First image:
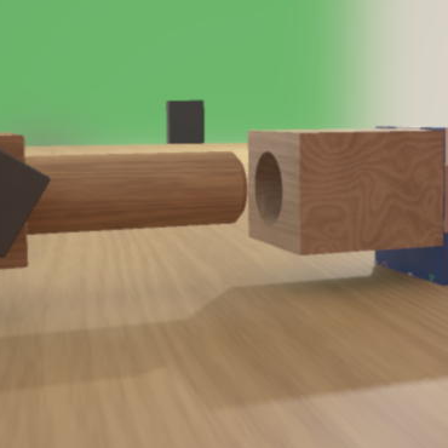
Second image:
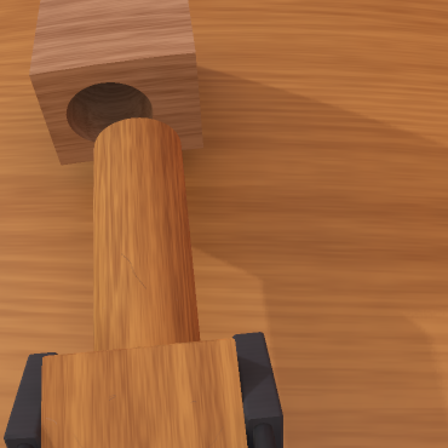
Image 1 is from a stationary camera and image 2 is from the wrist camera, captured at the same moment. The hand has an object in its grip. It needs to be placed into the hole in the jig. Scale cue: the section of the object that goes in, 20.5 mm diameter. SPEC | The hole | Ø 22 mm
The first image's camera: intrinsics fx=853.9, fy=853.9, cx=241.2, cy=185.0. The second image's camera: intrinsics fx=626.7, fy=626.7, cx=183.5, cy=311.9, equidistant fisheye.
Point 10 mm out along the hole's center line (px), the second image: [109, 143]
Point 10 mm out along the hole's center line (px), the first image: [236, 189]
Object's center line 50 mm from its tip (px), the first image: [59, 194]
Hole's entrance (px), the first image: [268, 188]
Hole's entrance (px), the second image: [109, 114]
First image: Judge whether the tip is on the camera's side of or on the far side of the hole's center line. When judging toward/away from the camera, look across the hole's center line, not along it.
Camera's side
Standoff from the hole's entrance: 12.3 mm
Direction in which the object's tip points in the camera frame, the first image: [0.94, -0.04, 0.35]
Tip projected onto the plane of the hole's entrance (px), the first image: [277, 185]
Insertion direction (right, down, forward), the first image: [0.94, -0.04, 0.35]
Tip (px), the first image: [237, 187]
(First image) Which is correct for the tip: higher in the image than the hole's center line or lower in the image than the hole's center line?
Higher
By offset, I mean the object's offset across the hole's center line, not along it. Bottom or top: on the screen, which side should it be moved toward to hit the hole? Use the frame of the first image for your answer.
bottom
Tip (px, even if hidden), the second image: [137, 142]
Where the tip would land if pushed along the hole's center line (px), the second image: [136, 107]
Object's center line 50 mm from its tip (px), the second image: [146, 332]
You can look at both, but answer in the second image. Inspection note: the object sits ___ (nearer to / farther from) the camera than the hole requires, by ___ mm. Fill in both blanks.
Nearer to, 2.4 mm
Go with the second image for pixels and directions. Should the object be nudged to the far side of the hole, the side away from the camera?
Yes
